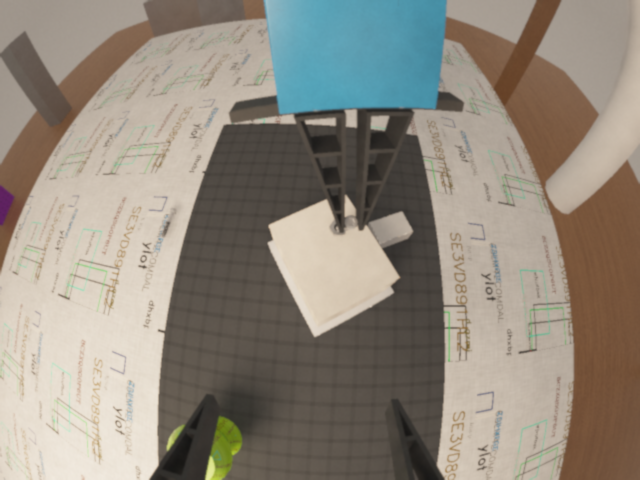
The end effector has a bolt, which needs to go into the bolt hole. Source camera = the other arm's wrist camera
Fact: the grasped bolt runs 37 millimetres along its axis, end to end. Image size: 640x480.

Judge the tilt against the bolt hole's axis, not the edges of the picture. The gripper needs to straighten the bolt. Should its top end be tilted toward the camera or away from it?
away
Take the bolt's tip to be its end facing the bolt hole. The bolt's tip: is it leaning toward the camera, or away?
away
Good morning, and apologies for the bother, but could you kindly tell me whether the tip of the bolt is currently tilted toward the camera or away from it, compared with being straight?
Away
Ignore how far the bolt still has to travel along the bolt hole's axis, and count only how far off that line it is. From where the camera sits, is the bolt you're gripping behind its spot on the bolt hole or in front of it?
In front
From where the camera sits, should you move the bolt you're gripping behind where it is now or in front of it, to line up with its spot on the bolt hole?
Behind
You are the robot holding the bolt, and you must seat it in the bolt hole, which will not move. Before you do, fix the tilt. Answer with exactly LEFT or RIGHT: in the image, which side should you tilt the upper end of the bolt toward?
LEFT
